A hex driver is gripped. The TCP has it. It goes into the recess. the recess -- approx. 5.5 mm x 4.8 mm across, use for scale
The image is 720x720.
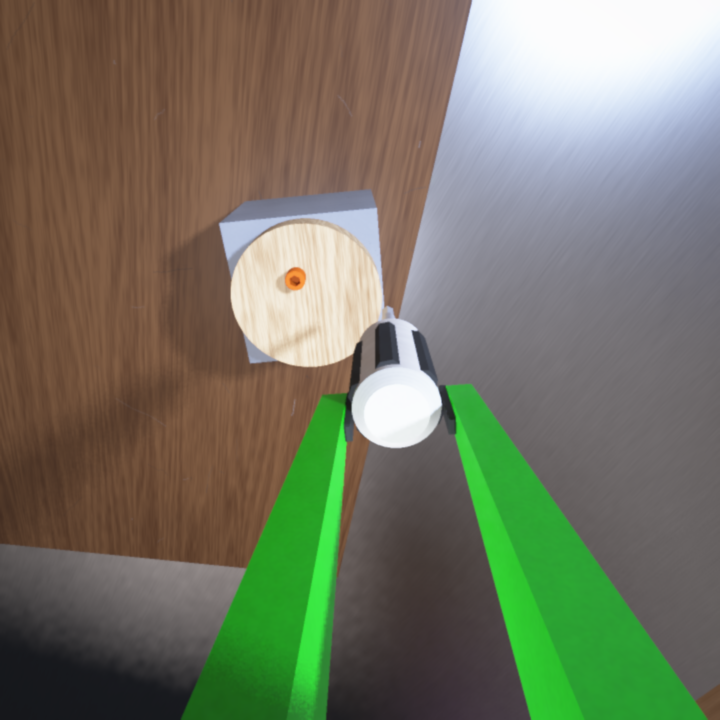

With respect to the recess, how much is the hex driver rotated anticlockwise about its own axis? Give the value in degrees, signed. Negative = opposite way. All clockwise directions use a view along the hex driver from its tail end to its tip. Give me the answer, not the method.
0

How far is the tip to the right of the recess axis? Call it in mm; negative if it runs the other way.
40.7

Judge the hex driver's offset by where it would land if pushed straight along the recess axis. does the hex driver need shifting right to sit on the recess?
no

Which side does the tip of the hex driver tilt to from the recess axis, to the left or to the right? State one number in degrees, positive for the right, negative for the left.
3

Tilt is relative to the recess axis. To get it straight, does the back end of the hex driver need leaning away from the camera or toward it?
Away from the camera

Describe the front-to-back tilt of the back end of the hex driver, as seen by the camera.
Leaning toward the camera

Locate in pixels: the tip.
(387, 311)

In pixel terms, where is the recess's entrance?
(294, 281)

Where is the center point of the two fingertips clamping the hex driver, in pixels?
(396, 395)

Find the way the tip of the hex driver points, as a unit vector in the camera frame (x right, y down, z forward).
[0.02, -0.36, 0.93]

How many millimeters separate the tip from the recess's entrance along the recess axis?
35.1 mm

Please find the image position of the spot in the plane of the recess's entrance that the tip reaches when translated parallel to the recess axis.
(382, 284)
